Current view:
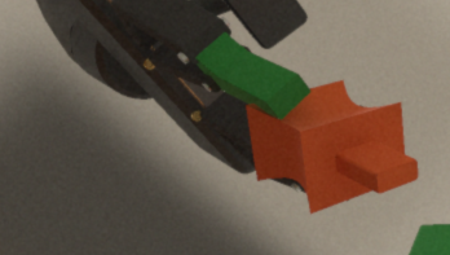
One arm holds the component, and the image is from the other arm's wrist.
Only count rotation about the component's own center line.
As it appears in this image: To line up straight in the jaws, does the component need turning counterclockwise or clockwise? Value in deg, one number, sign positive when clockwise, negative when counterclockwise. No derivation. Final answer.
-30

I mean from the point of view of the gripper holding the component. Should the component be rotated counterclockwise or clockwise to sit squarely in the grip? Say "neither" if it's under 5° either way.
Clockwise

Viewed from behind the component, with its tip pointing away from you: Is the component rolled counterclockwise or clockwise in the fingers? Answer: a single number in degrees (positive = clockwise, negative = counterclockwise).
-30
